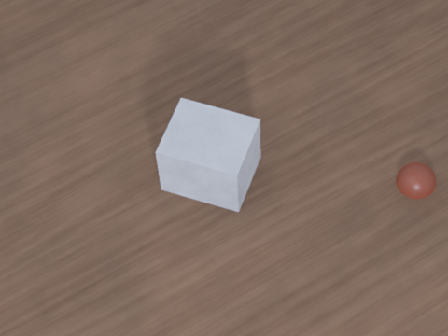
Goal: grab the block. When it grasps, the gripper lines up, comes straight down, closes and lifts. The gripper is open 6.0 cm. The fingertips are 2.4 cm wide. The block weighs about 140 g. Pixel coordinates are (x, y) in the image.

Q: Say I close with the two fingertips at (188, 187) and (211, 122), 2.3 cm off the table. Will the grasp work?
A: Yes
